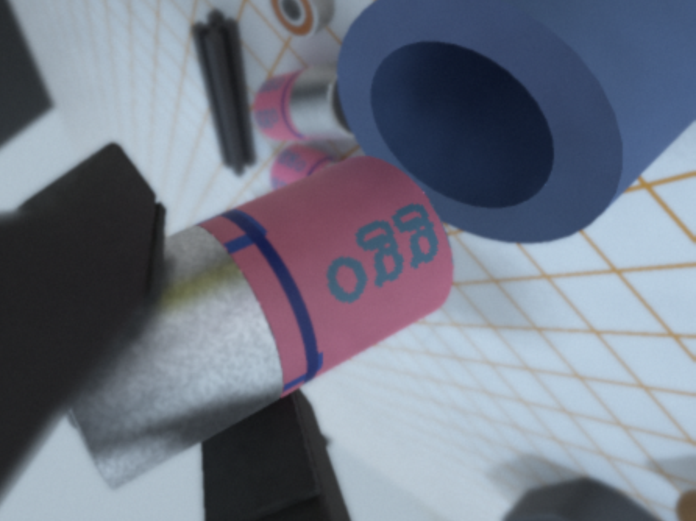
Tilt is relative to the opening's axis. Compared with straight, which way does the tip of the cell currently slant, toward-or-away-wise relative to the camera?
Away from the camera
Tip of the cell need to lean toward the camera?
Yes
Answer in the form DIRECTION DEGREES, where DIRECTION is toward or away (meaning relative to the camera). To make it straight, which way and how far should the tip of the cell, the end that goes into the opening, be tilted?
toward 10
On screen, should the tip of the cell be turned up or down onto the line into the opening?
up
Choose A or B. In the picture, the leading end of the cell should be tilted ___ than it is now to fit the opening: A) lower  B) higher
B
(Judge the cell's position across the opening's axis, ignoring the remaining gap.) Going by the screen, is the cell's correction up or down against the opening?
The correction is up on the screen.
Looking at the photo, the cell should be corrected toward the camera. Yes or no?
Yes
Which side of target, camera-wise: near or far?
Far.
